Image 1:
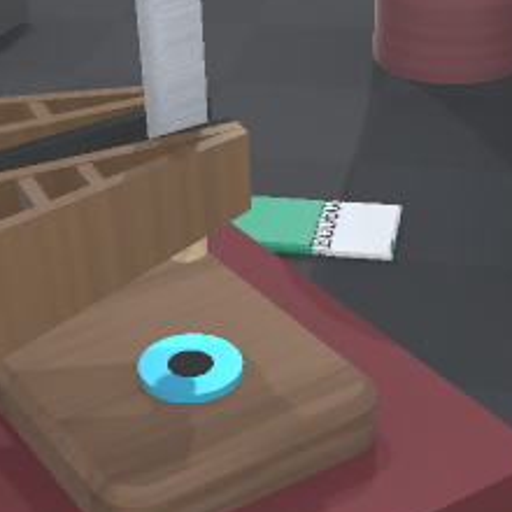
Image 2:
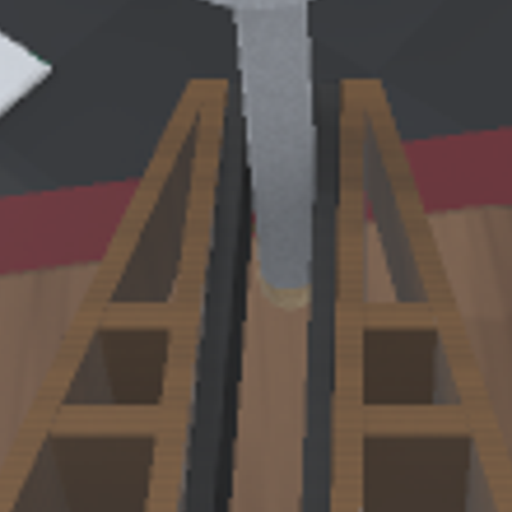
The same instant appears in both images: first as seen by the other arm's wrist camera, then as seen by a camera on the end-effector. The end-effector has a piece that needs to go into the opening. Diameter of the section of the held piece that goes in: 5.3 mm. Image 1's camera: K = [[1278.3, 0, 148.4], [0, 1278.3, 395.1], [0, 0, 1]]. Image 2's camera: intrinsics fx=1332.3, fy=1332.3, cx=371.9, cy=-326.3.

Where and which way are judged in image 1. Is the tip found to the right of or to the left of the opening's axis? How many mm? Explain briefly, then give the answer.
Tip at (187, 251), opening at (190, 363)
Gap along the axis ≈ 11.0 mm
Pushed straight in, it lands at (191, 321)
Its miss has a component of 2.9 px to the right
Scale that way ≈ 7.6 px/mm
Offset = 2.9 / 7.6 = 0.4 mm
=> Right, 0.4 mm
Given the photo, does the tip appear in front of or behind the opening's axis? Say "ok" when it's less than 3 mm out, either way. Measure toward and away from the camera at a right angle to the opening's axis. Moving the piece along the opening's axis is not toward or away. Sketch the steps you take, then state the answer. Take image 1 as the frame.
Image 1: tip at (187, 251), opening at (190, 363)
Image 2: tip at (291, 280), opening at (400, 395)
Let g be the gap along the axis, d the offset away from image 1's camera, and s the offset to the right in image 1
s ≈ 0.4 mm
In image 1 it looks 14.6 mm out along the axis: 0.81 g + 0.58 d = 14.6
In image 2 it looks -8.6 mm across the axis (right is positive): -0.91 d + 0.42 s = -8.6
Solving: g = 11.1 mm, d = 9.6 mm
=> Behind
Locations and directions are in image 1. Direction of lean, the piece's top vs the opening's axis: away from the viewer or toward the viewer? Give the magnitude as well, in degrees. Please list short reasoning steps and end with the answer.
If it were straight, the piece would be seen about 59° from end-on
It's seen about 57° from end-on
Its top leans 59 - 57 = 2° toward the viewer, so its tip points away from the viewer
=> Toward, 2 deg
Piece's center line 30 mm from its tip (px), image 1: (170, 31)
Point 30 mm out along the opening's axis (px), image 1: (178, 150)
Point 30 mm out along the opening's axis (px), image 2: (386, 176)
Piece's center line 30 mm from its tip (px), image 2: (273, 47)
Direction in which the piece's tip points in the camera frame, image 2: [0.01, 0.82, 0.58]
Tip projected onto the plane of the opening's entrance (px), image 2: (300, 353)
